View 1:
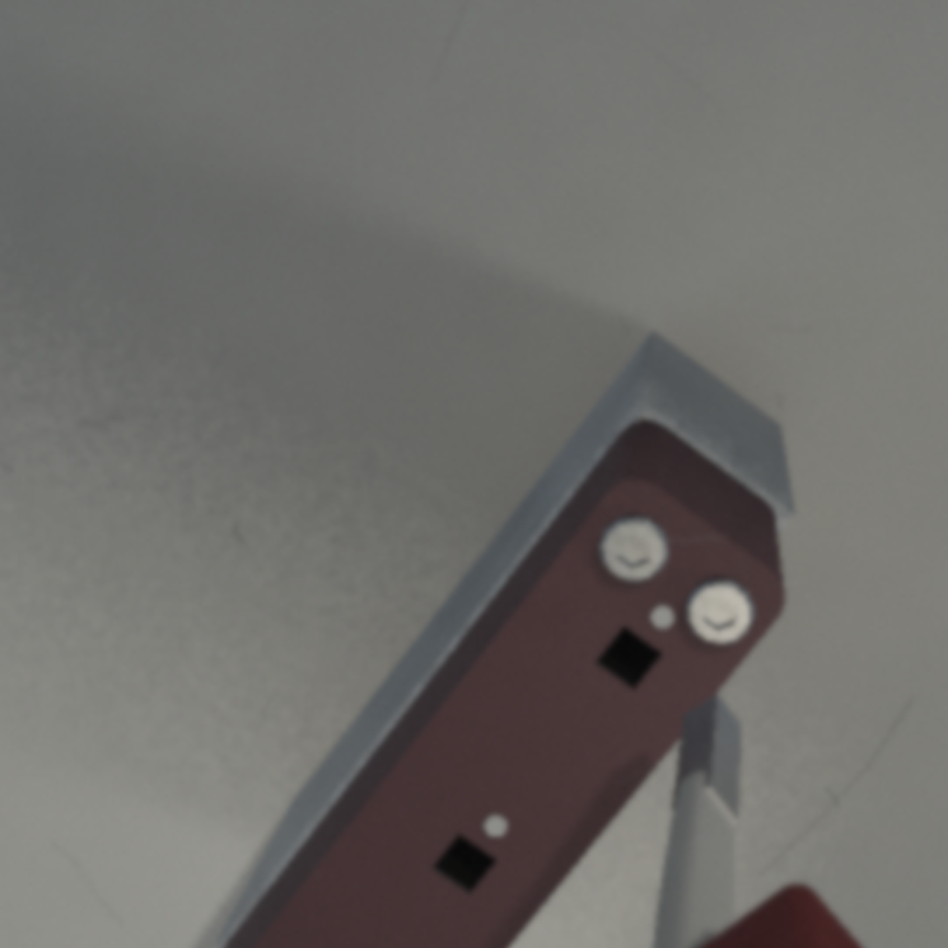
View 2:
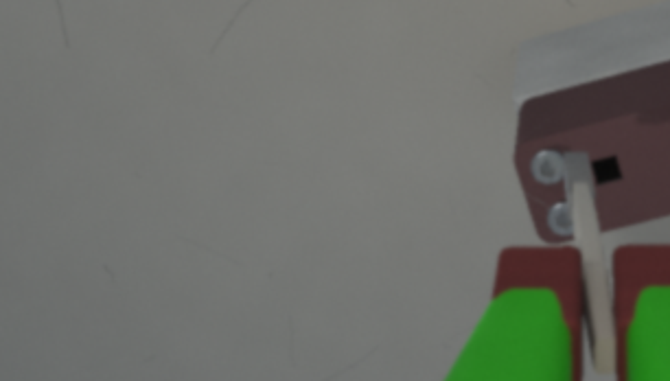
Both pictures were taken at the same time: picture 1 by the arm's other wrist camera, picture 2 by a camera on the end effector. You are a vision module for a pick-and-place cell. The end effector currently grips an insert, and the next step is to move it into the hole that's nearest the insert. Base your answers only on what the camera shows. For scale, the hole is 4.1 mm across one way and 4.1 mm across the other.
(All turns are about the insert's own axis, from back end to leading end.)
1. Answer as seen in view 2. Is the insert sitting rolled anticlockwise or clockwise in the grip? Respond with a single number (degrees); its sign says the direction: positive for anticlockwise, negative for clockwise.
-3
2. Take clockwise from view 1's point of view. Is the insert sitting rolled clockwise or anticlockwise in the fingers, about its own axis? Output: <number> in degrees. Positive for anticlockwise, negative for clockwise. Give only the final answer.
-3
